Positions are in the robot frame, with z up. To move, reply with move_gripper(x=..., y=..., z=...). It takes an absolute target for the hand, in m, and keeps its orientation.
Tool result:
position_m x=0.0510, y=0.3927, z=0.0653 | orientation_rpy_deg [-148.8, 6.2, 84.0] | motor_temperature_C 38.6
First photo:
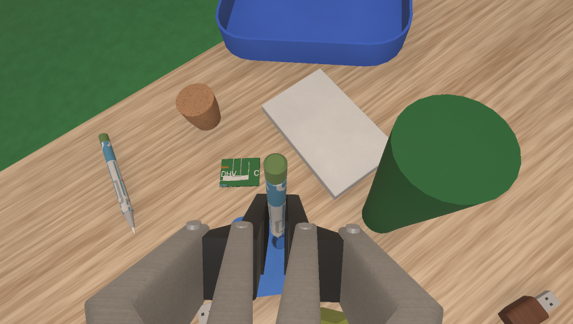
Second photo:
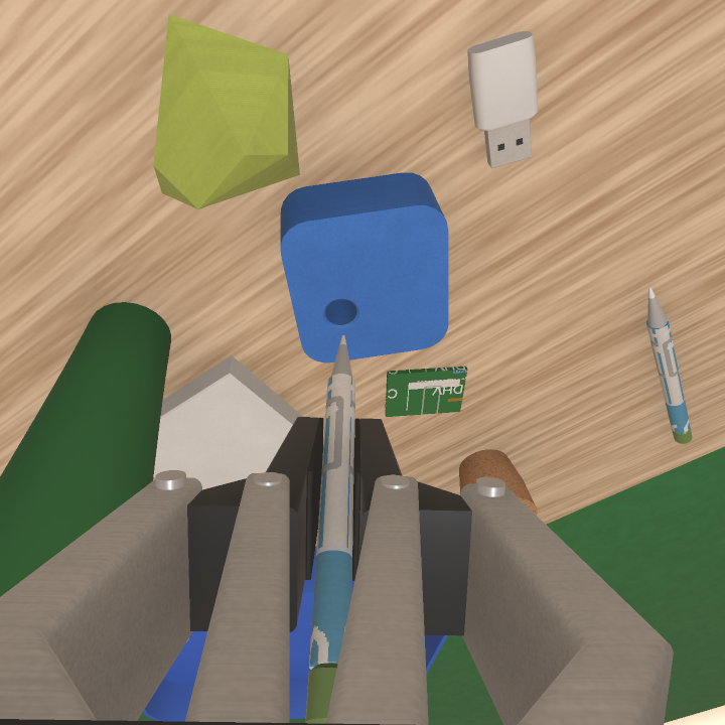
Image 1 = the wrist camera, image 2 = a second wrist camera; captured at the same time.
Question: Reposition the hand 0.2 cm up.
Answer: move_gripper(x=0.0510, y=0.3927, z=0.0673)
